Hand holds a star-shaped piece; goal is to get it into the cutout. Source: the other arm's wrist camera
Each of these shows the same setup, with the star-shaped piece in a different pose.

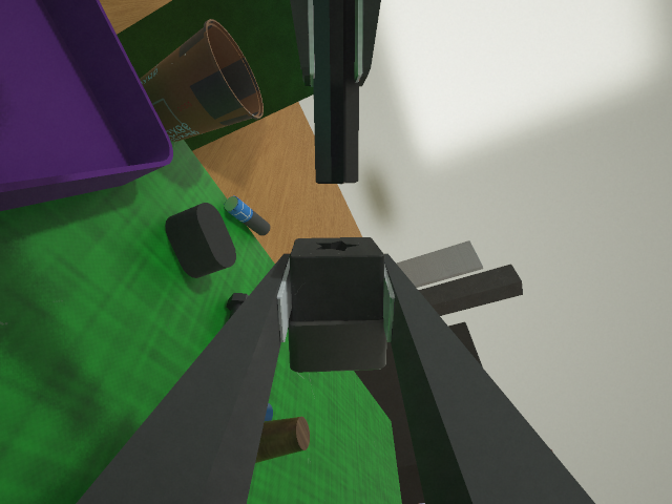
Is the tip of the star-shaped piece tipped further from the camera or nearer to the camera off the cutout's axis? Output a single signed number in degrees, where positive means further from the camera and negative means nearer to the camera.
0

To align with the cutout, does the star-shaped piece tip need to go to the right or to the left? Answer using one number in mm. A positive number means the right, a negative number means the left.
0

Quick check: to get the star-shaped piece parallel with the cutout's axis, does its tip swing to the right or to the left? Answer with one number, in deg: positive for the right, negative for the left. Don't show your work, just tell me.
0

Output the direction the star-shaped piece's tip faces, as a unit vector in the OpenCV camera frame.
[0.01, 0.97, 0.24]

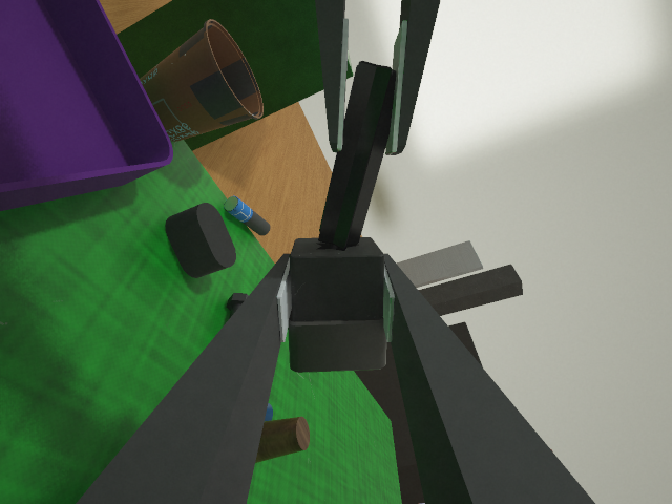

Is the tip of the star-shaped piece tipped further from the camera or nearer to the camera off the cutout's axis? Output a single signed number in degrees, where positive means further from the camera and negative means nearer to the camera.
+10

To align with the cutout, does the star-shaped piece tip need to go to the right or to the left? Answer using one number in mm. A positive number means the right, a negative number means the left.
0

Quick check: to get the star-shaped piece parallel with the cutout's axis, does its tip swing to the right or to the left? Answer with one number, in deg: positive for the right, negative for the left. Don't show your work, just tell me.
+14

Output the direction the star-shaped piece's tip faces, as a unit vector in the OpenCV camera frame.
[-0.23, 0.89, 0.39]

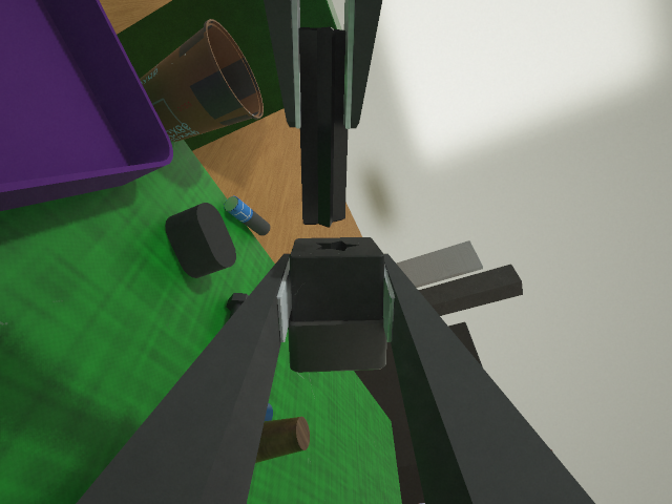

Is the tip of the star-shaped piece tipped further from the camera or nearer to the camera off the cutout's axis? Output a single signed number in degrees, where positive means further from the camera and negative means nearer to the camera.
+13

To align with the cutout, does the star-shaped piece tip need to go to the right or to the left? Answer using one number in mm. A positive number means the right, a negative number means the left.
+4

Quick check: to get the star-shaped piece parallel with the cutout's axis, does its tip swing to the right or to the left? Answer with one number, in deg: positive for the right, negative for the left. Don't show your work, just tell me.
+1

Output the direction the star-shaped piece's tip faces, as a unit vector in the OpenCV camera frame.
[-0.02, 0.89, 0.46]

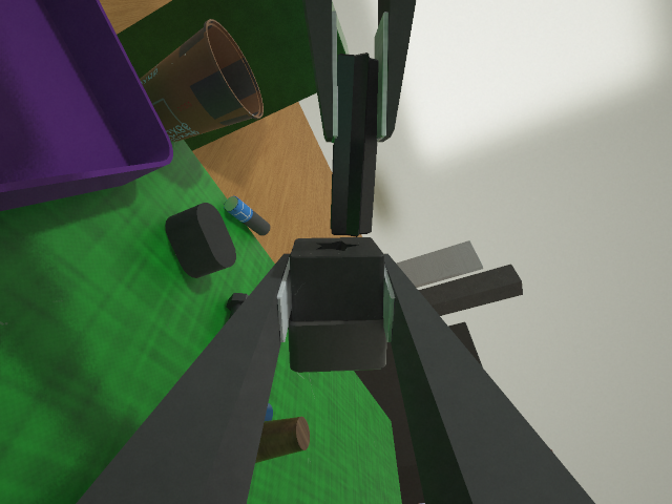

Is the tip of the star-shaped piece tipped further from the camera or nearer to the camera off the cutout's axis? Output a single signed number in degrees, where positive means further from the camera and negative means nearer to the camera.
0

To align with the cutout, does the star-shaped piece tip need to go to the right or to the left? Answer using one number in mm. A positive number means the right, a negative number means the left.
-5

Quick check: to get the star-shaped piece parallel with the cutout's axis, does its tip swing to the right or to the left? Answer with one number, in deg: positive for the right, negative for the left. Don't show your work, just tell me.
+3

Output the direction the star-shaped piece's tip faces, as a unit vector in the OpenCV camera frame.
[-0.04, 0.97, 0.24]

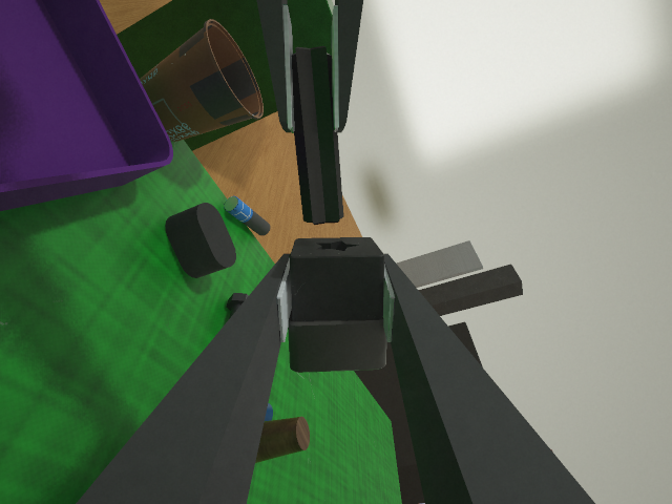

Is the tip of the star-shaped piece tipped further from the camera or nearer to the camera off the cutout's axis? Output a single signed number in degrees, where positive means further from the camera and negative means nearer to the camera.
0

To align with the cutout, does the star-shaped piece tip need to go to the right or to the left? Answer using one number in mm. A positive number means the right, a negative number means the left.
+4

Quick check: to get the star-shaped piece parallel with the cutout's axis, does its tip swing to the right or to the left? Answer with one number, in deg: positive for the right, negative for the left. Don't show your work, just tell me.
-4

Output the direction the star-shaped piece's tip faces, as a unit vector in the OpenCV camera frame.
[0.08, 0.96, 0.25]

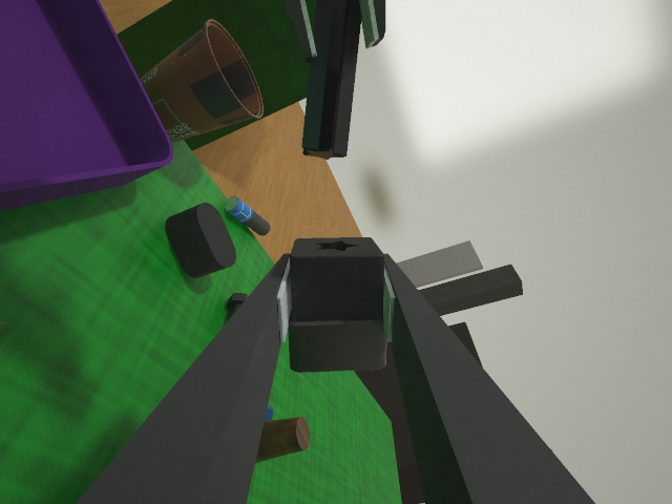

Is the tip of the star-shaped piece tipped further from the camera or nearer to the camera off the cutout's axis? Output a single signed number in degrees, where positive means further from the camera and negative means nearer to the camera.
-11

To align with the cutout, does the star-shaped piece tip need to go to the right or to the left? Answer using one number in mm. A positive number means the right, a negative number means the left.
+4

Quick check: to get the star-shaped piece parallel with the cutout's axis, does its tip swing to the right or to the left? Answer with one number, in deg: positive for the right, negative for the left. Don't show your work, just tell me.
+7

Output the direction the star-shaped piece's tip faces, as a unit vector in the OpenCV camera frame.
[-0.11, 0.99, 0.05]

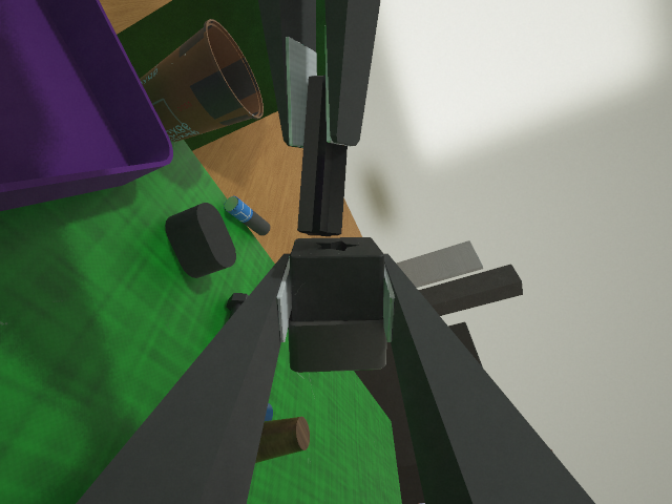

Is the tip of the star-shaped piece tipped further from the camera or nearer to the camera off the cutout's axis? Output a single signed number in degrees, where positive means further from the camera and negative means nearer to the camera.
-17

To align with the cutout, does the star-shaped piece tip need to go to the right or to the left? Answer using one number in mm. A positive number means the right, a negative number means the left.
+5

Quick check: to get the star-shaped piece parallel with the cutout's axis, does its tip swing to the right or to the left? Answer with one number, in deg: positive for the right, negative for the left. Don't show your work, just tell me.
+5

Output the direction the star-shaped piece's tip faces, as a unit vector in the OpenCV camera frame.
[-0.07, 1.00, -0.05]

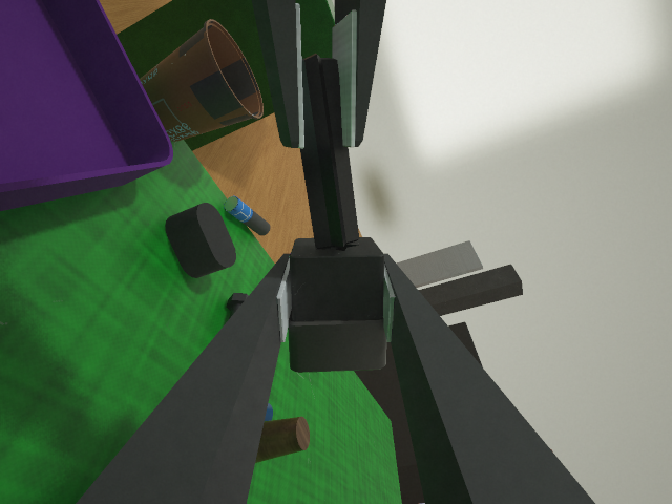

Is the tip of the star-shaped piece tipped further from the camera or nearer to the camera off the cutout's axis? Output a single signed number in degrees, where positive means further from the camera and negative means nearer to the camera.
0

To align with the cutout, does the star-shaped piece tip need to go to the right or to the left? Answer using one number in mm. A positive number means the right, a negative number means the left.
0

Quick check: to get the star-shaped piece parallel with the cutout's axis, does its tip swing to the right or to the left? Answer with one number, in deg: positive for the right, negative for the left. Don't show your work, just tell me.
-7

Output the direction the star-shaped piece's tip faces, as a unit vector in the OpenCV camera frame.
[0.14, 0.96, 0.24]
